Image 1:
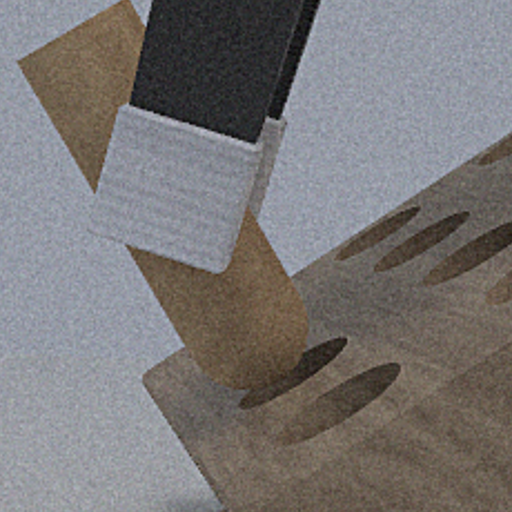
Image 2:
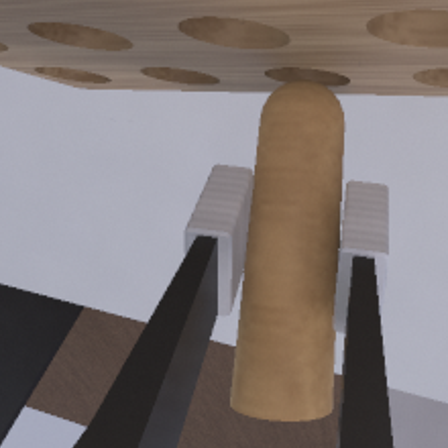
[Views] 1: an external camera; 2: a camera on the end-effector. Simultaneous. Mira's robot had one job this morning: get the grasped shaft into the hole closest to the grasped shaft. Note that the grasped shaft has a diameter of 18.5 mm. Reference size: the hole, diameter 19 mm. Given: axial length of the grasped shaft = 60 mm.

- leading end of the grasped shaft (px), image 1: (276, 379)
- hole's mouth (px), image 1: (293, 372)
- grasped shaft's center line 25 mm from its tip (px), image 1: (192, 236)
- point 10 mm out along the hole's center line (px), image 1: (257, 316)
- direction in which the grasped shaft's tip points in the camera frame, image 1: [0.50, 0.85, 0.18]
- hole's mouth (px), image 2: (307, 77)
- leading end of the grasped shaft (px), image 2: (305, 81)
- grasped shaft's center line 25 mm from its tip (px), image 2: (296, 200)
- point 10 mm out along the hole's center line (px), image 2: (302, 124)
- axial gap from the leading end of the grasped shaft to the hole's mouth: 0 mm
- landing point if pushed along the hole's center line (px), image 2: (305, 80)
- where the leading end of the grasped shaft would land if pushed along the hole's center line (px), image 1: (277, 380)
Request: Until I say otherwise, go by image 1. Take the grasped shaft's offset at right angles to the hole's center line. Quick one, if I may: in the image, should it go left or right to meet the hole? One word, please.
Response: right
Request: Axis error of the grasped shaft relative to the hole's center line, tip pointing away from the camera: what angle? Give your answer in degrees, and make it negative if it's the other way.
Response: 2.3
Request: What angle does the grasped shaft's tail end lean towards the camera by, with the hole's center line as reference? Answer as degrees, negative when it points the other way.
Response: 2.3
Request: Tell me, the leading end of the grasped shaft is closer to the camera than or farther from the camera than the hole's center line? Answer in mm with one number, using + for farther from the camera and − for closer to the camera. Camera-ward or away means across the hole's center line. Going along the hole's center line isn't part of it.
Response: 1
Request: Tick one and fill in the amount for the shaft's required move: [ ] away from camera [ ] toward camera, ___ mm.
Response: Toward camera, 1 mm
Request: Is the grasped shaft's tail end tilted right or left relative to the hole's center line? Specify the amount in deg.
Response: 2.3 degrees right
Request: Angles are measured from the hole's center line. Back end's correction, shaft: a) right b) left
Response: b
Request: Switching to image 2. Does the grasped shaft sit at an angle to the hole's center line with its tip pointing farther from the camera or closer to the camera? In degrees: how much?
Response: 2.9 degrees farther
